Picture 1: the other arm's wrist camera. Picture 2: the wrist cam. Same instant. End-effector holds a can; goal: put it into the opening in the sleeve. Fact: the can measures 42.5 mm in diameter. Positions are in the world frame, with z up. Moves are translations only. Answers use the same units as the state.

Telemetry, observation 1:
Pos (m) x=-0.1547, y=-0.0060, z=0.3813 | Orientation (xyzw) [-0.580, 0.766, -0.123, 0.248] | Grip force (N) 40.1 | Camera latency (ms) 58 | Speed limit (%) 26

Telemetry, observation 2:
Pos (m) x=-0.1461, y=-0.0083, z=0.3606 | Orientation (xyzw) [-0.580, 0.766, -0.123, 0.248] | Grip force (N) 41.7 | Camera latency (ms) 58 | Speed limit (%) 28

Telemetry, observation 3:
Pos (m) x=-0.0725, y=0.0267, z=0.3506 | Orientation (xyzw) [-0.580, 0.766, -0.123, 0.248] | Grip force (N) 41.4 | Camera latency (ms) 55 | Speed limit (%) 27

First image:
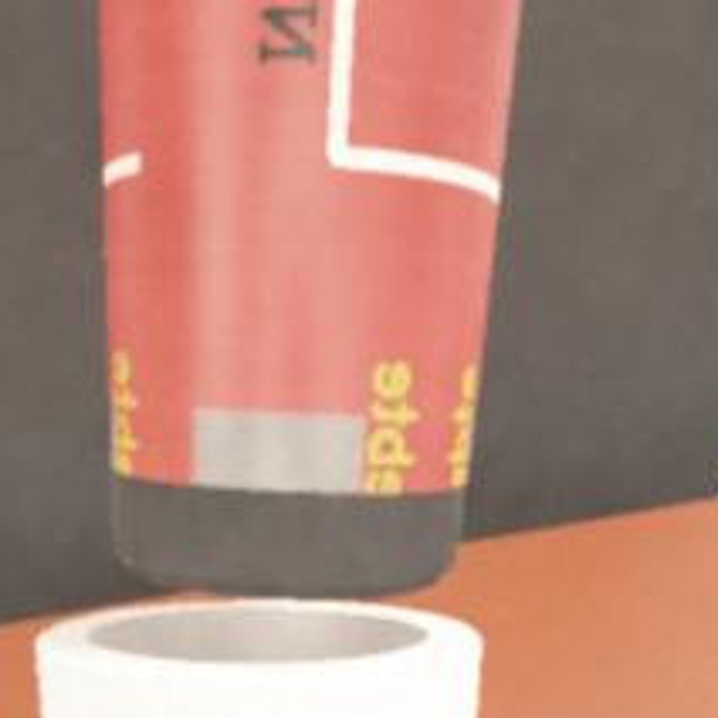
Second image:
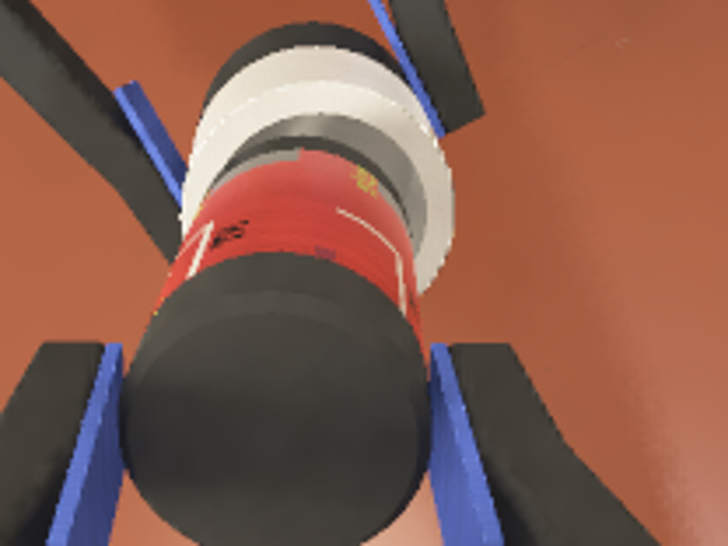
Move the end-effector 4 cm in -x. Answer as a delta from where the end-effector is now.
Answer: x=-0.0400, y=0.0000, z=0.0000
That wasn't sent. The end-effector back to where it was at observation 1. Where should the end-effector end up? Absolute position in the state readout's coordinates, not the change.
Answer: x=-0.1547, y=-0.0060, z=0.3813
